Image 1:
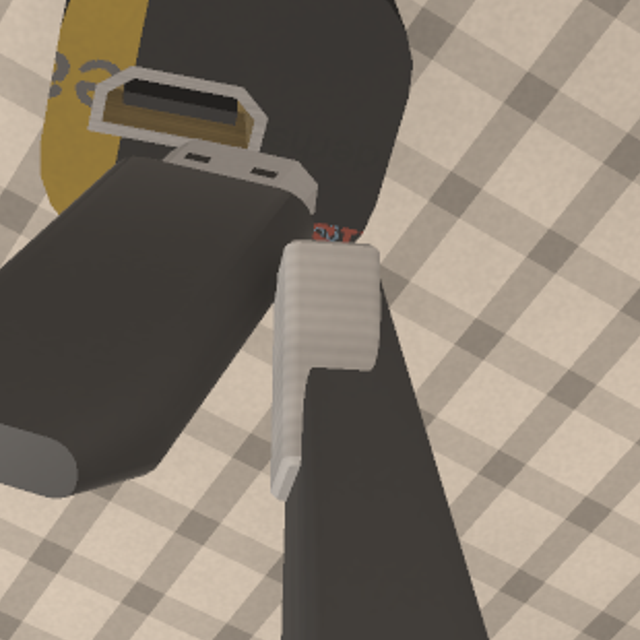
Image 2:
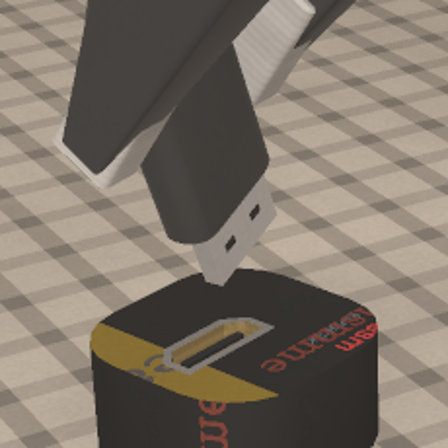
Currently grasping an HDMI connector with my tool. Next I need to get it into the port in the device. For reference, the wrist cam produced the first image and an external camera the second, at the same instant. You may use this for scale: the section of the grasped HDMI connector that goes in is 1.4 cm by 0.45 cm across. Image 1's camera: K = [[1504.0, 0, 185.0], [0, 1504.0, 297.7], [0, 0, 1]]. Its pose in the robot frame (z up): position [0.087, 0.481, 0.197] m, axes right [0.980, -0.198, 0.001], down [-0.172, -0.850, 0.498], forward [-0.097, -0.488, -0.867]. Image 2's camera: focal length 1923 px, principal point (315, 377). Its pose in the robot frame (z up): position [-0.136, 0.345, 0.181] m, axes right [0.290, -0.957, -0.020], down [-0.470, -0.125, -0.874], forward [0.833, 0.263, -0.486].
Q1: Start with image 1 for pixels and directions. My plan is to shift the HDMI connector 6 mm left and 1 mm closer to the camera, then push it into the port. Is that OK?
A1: Not yet. Tilt the HDMI connector's tail end 21 deg right and 3 deg farther from the camera, pivoting on its tip. Turn it 7 deg clockwise, as seen from its tail end. Then make that move, and slide it straight in.
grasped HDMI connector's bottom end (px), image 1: (244, 171)
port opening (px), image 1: (180, 111)
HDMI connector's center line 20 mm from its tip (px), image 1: (162, 262)
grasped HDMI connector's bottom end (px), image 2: (236, 247)
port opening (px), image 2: (212, 342)
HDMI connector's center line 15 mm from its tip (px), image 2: (207, 162)
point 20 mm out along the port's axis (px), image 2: (205, 204)
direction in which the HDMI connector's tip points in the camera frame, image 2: [0.22, 0.67, 0.71]
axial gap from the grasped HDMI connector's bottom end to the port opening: 12 mm
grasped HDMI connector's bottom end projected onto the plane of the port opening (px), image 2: (240, 325)
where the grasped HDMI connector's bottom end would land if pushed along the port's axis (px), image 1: (239, 120)
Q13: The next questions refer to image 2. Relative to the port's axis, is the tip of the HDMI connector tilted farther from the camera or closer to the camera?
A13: farther
